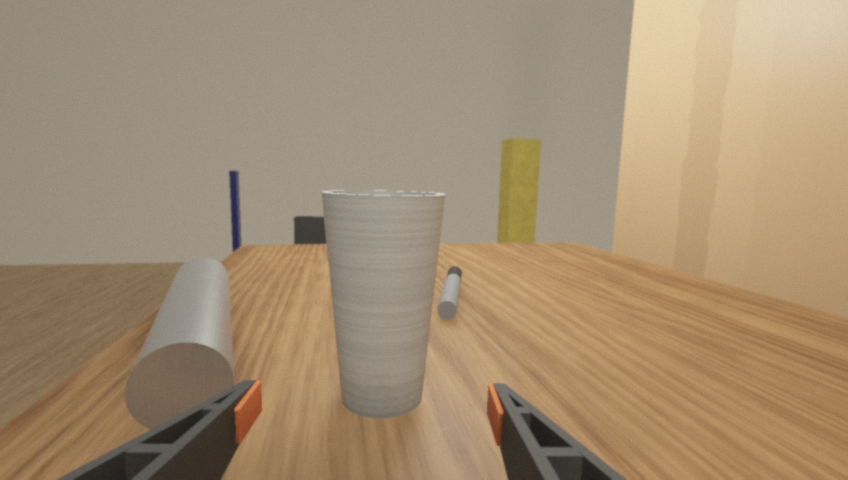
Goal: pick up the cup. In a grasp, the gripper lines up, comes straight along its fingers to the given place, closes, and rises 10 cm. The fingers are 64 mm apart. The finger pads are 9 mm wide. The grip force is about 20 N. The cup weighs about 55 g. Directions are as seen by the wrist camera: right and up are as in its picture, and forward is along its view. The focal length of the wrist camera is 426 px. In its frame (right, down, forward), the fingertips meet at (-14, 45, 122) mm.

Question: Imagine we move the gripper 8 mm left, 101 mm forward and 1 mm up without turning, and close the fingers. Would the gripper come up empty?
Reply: No.

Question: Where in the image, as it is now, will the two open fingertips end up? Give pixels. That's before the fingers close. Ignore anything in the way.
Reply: (319, 321) and (442, 323)

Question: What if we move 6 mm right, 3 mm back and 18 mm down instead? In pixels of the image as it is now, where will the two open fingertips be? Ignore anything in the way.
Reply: (279, 463) and (510, 465)

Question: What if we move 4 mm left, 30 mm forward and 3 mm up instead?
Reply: (282, 355) and (463, 357)

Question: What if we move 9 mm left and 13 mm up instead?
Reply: (230, 350) and (456, 353)

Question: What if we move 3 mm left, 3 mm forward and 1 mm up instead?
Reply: (255, 388) and (474, 390)

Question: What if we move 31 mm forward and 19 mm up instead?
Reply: (295, 309) and (474, 312)

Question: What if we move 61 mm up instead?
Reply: (262, 181) and (487, 187)

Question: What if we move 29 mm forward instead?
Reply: (293, 365) and (475, 368)
